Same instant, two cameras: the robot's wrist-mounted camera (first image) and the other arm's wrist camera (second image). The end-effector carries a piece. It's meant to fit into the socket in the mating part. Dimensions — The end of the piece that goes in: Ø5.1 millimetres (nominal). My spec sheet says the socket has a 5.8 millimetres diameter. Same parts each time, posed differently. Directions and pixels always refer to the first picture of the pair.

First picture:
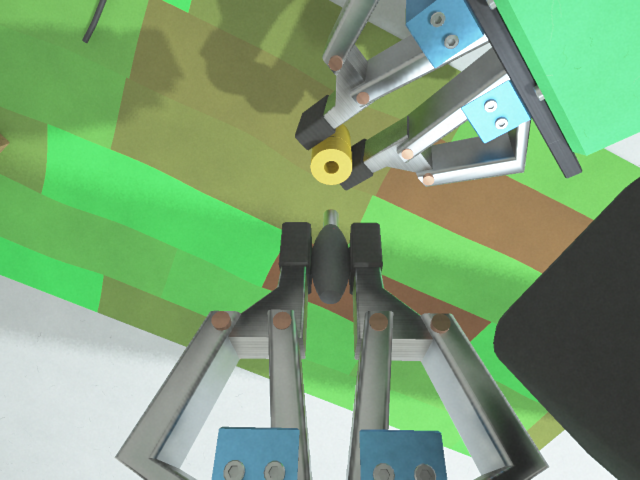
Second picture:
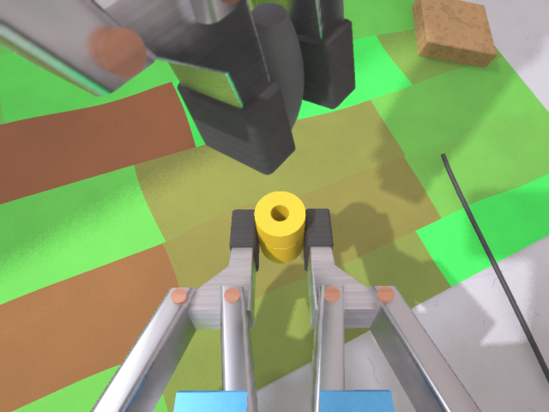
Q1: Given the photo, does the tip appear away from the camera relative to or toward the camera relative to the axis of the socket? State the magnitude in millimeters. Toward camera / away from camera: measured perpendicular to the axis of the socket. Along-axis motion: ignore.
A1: 0.0 mm

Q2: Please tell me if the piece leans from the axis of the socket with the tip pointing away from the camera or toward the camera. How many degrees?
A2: 0°

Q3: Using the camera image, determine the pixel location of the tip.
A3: (331, 214)

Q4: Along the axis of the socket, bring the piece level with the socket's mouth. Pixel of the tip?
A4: (331, 167)

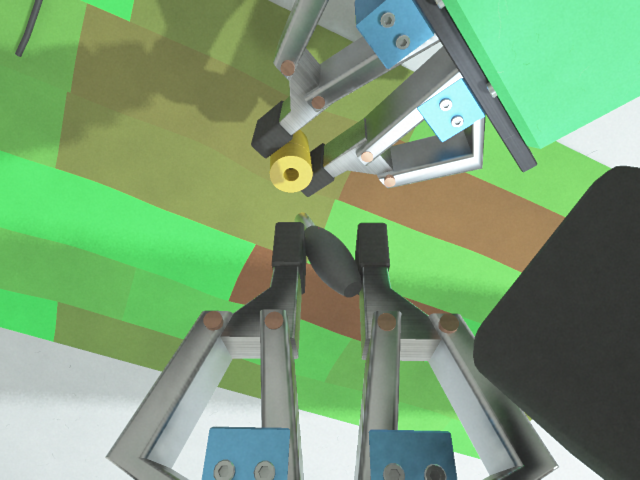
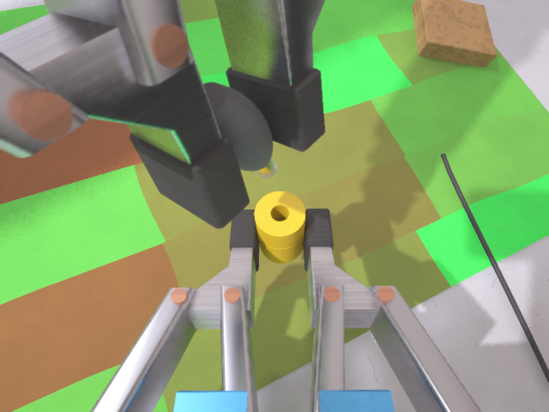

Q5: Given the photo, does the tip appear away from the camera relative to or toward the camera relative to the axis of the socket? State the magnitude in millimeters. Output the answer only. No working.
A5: Away, 1.1 mm

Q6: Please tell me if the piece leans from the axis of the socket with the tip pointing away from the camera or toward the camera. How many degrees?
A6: Away, 1°

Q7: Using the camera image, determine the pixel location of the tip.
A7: (300, 218)

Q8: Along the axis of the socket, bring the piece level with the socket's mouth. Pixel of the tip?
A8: (297, 176)

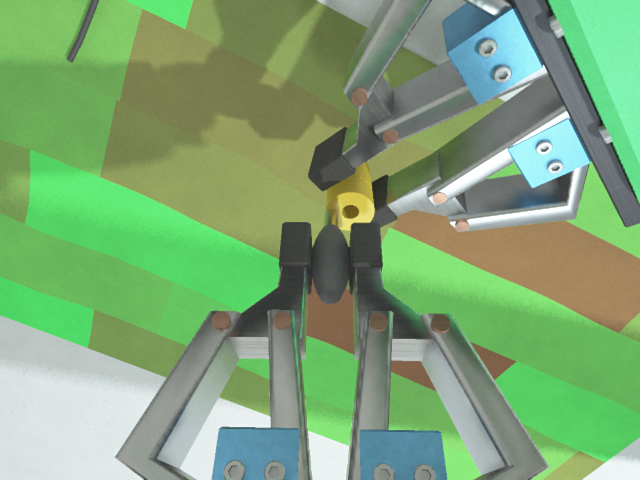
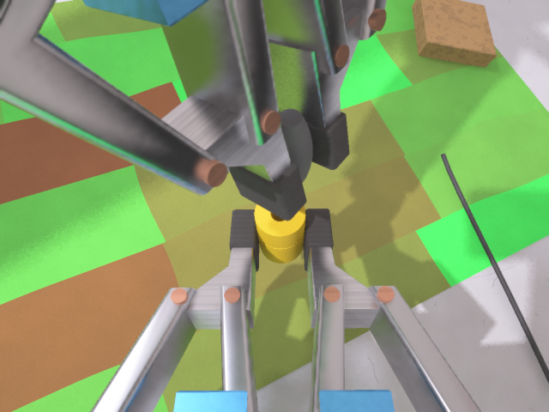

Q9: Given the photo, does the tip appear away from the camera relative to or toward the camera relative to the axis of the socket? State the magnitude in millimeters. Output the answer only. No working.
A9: Away, 0.7 mm

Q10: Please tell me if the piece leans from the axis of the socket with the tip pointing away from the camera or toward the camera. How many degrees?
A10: 0°

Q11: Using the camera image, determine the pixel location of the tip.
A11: (331, 214)

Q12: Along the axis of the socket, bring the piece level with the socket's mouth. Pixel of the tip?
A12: (331, 214)

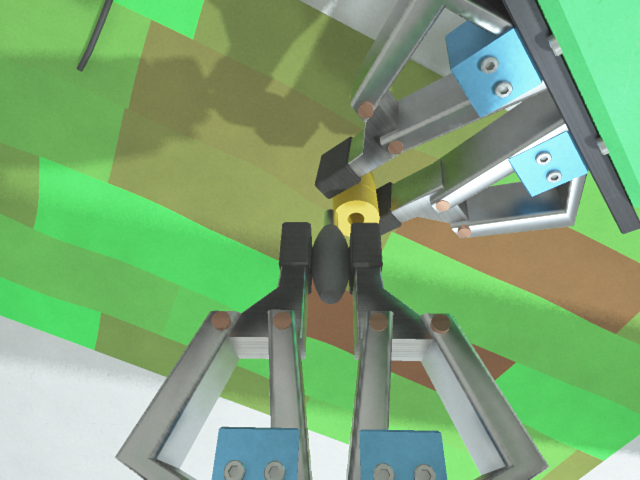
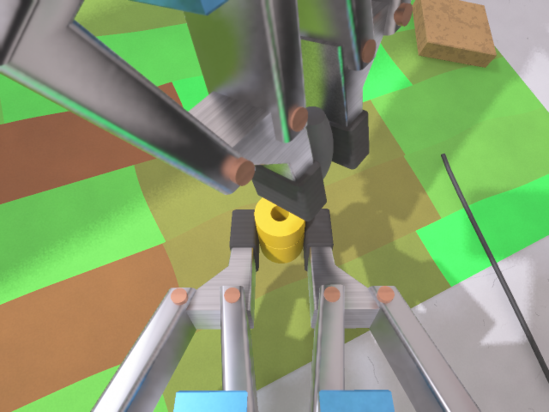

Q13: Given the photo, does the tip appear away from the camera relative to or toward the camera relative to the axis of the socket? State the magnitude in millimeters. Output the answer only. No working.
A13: Toward, 4.2 mm

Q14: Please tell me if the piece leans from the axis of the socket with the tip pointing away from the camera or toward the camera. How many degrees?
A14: 0°

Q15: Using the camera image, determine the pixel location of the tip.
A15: (330, 214)

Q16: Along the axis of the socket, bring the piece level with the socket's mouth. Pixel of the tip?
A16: (330, 210)

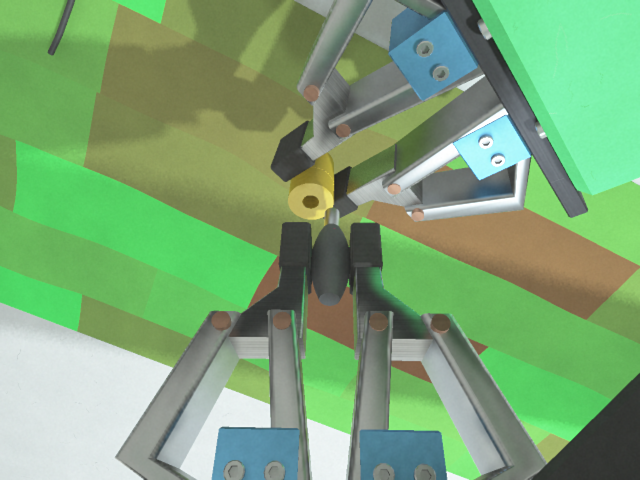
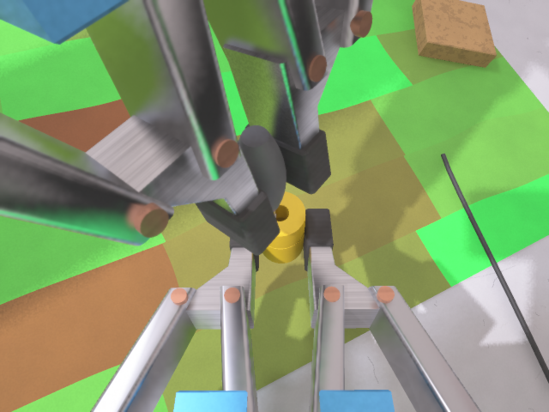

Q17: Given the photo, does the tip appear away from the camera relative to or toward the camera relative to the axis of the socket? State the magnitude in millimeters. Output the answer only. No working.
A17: Toward, 2.3 mm

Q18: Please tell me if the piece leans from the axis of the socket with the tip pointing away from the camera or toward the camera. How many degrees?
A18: Toward, 1°

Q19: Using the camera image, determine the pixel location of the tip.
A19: (332, 212)

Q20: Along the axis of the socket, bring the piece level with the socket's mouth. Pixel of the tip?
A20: (332, 198)

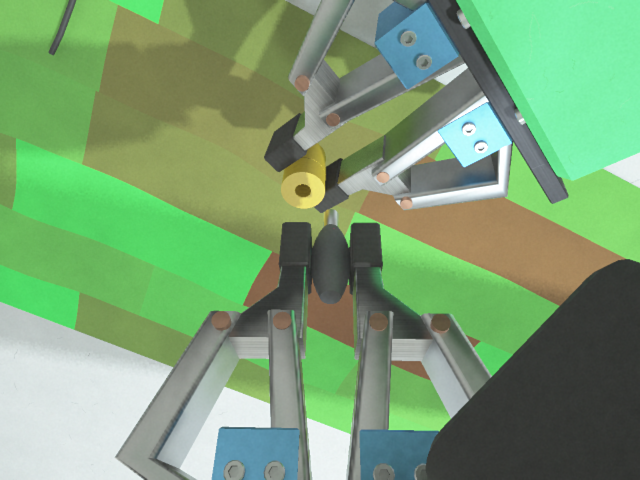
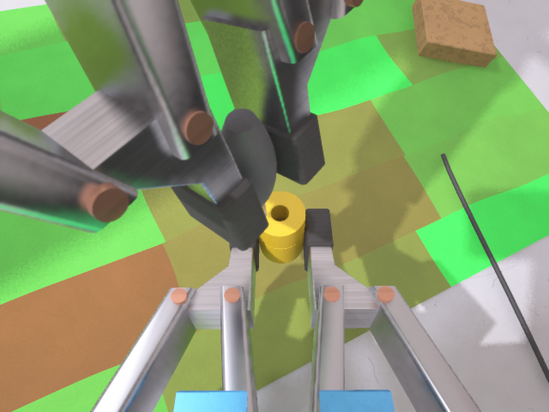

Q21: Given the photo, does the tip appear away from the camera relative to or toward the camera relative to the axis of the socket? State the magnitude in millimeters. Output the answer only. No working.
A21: Toward, 1.7 mm

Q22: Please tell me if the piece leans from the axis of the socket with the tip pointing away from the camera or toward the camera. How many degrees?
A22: 0°

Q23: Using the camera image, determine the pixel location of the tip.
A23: (331, 214)

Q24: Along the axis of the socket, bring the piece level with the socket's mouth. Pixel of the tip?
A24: (331, 188)
